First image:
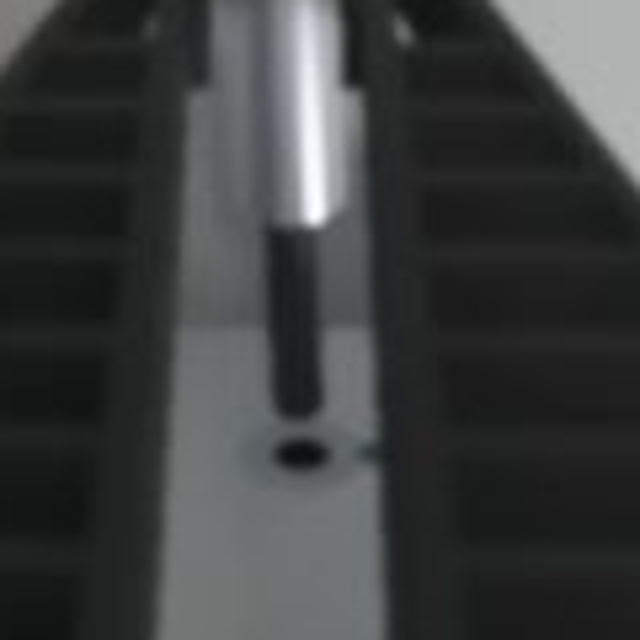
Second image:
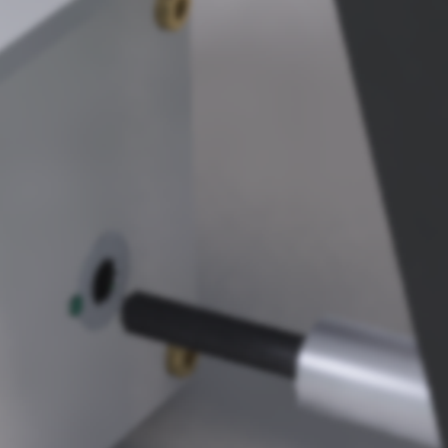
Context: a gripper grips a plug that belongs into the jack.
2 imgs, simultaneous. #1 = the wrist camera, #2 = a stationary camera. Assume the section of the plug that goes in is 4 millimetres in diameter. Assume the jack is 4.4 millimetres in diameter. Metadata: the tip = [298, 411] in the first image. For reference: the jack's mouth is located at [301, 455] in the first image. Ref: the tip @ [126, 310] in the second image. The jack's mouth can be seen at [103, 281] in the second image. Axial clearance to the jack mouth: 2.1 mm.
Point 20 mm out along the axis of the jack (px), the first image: [302, 217]
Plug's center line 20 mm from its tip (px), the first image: [287, 172]
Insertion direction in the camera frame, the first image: [0.00, 0.93, 0.36]
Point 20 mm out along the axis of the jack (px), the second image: [311, 338]
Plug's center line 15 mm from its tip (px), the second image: [285, 353]
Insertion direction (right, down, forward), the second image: [-0.75, -0.16, 0.64]
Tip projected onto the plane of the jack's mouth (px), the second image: [106, 304]
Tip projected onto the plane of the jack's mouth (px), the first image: [298, 435]

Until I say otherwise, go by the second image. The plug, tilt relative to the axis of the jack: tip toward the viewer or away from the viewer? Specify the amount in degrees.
3° toward

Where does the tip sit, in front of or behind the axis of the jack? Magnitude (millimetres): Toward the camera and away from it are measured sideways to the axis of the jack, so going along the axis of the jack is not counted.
2 mm behind

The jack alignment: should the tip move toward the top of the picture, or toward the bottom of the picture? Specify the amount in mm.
2 mm up

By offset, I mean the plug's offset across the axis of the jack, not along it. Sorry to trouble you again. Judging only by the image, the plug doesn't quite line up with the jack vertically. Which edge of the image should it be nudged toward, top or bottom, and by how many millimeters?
Top, 2 mm
